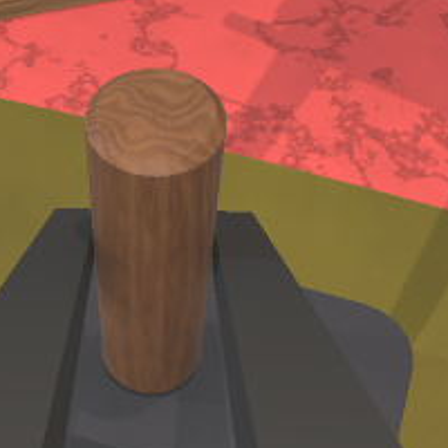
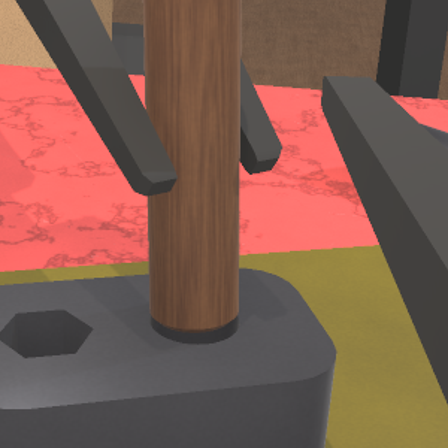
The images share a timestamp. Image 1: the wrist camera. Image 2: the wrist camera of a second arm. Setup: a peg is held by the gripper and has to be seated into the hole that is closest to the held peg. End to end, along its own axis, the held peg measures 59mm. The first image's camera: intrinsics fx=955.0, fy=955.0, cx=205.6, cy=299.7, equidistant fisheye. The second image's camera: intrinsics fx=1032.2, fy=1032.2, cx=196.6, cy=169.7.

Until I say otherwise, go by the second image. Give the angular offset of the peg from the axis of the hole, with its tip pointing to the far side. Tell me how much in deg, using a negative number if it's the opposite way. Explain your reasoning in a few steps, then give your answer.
Tip at (194, 315)
50 mm back along its center line: (192, 36)
If it were straight, that would be at (211, 42)
The difference has a component of 6.6 px to the far side
At about 1.66 px/mm, that's 6.6 / 1.66 = 4.0 mm
Its tail end leans asin(4.0 / 50) = 5° that way, so its tip points to the near side
=> -5

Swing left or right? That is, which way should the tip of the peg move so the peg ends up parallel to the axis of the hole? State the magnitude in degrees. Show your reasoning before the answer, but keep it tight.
Tip at (194, 315)
50 mm back along its center line: (192, 36)
If it were straight, that would be at (211, 42)
The difference has a component of 19.6 px left
At about 6.23 px/mm, that's 19.6 / 6.23 = 3.1 mm
Its tail end leans asin(3.1 / 50) = 4° that way, so its tip points right
=> Left, 4°
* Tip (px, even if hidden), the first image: (151, 352)
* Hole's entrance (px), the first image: (151, 354)
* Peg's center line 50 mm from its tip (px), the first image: (154, 163)
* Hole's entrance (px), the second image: (194, 319)
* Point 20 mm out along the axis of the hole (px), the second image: (200, 218)
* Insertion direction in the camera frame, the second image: [-0.05, 0.92, 0.38]
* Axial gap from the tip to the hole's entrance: 0.8 mm
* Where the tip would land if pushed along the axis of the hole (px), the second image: (194, 319)
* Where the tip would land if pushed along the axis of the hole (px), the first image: (151, 354)
